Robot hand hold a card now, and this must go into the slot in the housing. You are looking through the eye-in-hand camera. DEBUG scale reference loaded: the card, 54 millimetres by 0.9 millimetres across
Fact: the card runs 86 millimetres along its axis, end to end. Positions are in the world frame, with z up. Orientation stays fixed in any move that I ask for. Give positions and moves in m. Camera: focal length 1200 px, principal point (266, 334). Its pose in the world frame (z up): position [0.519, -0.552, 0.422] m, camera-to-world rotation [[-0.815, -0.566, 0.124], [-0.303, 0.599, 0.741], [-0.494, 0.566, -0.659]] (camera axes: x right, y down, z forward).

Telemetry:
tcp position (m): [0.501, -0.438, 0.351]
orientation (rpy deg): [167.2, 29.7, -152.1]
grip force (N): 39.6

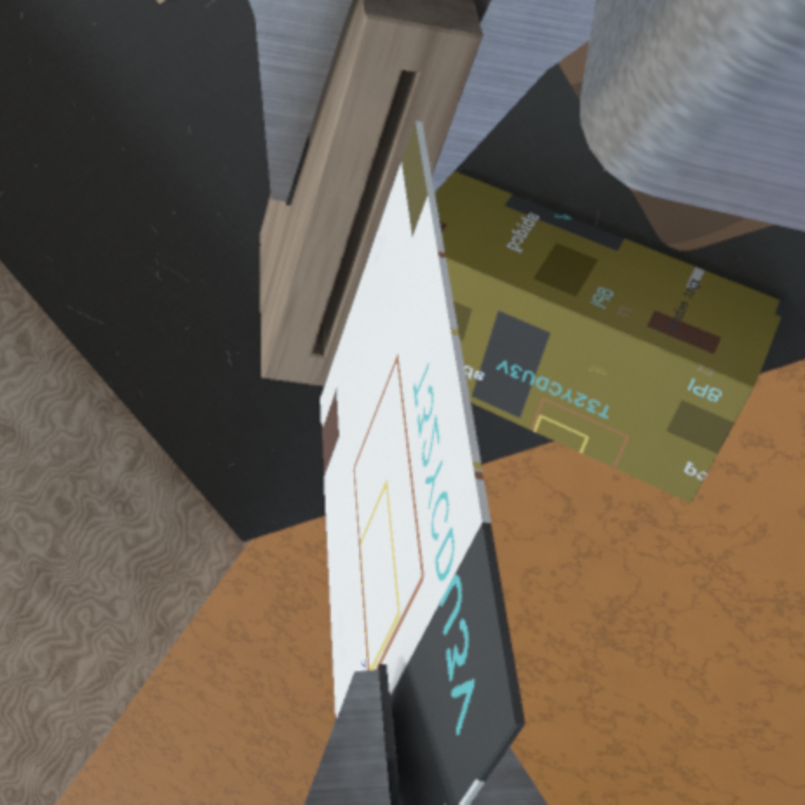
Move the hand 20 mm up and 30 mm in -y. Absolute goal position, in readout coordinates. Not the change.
[0.501, -0.468, 0.371]

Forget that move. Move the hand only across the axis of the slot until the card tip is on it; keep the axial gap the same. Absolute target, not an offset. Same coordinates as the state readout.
[0.501, -0.438, 0.351]
